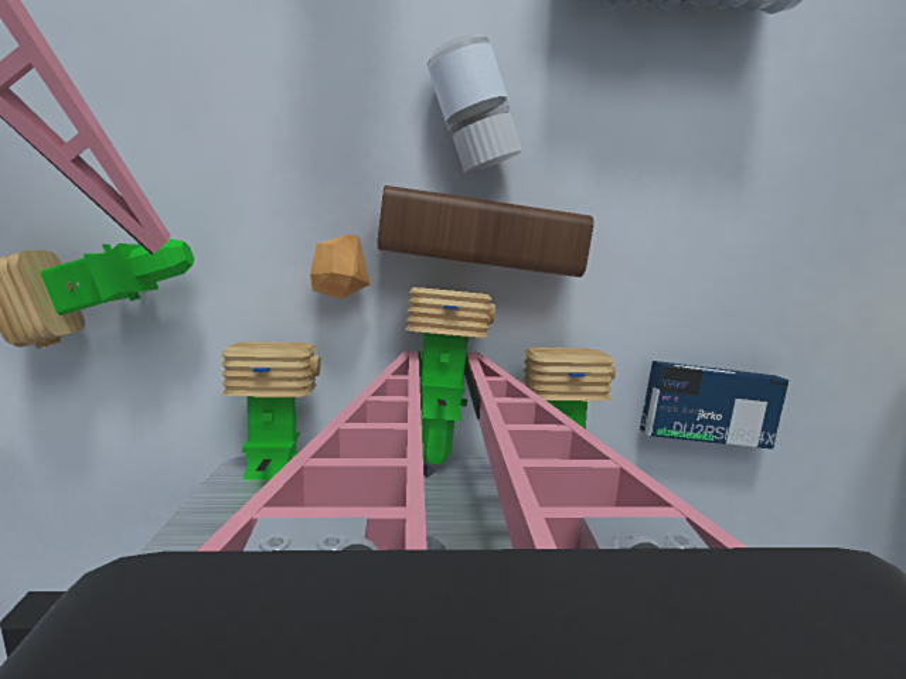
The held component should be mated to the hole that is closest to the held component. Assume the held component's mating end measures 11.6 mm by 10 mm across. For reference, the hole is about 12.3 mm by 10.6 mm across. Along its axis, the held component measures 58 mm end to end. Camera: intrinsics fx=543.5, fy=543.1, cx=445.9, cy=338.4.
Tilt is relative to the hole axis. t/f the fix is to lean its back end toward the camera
true

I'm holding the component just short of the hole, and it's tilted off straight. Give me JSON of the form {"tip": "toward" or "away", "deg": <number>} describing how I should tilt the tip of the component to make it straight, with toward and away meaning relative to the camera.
{"tip": "away", "deg": 6}

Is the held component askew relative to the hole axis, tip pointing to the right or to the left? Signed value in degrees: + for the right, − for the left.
-4

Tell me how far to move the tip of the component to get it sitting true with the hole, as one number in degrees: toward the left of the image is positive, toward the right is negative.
-4°

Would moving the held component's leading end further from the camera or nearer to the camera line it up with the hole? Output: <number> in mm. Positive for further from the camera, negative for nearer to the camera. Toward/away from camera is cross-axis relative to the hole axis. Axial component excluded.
-1.3

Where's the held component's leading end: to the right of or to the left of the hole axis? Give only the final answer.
Right

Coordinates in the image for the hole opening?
[419, 470]

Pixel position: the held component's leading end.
[433, 460]

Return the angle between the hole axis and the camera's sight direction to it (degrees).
68

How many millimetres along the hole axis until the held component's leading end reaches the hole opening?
3.2 mm

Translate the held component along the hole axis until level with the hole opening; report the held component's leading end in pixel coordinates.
[433, 469]
